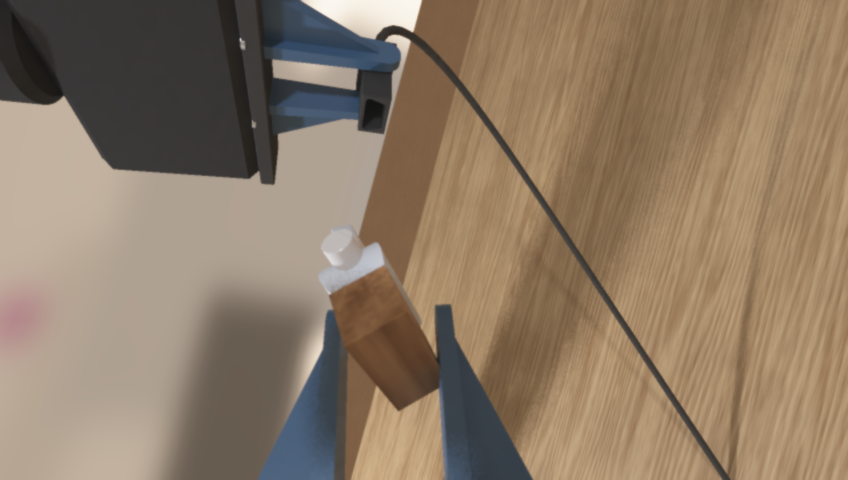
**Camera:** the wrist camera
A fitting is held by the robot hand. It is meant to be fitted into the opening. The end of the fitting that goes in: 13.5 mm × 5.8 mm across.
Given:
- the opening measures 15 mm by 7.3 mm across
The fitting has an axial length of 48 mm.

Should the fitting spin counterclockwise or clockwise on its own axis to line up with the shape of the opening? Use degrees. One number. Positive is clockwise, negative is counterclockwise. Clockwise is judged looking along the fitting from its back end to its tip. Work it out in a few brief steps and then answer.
Across its tip, its midline runs from [341, 244] to [357, 235]
Matched to the opening, that would run from [340, 241] to [358, 239]
So it's rolled about 29° counterclockwise
Final answer: 29
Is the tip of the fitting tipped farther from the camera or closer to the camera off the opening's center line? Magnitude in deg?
farther, 26°
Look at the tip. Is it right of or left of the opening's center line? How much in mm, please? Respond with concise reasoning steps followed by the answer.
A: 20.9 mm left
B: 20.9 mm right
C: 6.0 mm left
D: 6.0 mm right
Tip at [349, 240], opening at [373, 115]
Gap along the axis ≈ 51.3 mm
Pushed straight in, it lands at [356, 114]
Its miss has a component of 17.1 px left
Scale that way ≈ 2.84 px/mm
Offset = 17.1 / 2.84 = 6.0 mm
Final answer: C
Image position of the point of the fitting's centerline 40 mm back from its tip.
[390, 337]
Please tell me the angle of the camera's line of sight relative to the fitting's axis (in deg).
36°
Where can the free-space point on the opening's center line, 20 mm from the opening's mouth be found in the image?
[372, 159]
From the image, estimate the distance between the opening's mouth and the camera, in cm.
16.0 cm
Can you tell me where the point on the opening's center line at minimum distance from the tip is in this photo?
[369, 241]
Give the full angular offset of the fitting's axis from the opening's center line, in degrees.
31°
